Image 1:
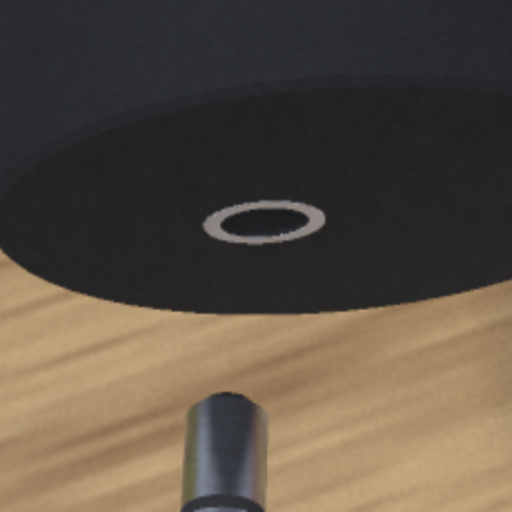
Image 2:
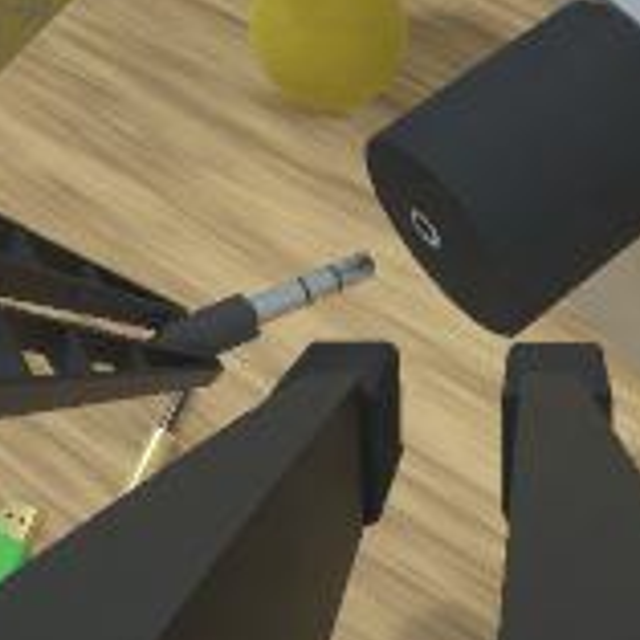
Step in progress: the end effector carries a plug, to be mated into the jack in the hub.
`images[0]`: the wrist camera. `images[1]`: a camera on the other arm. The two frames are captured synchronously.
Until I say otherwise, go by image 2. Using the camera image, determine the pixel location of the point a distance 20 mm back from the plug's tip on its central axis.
(289, 297)
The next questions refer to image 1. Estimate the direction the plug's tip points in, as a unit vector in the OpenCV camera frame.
[0.00, -0.71, 0.70]
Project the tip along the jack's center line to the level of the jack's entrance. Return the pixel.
(219, 243)
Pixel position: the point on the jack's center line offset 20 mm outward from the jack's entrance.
(280, 481)
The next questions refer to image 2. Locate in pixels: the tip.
(369, 263)
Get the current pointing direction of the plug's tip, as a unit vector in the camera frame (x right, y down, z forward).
[0.77, -0.36, 0.53]
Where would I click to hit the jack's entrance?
(424, 227)
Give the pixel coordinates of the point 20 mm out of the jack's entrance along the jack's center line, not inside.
(351, 282)
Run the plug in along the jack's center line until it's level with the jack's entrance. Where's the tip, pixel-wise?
(416, 228)
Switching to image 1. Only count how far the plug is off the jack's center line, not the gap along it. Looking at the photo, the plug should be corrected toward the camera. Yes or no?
Yes
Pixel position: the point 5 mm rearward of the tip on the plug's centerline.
(224, 466)
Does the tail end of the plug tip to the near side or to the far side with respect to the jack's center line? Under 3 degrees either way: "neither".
Near side
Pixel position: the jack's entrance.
(264, 222)
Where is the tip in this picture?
(227, 407)
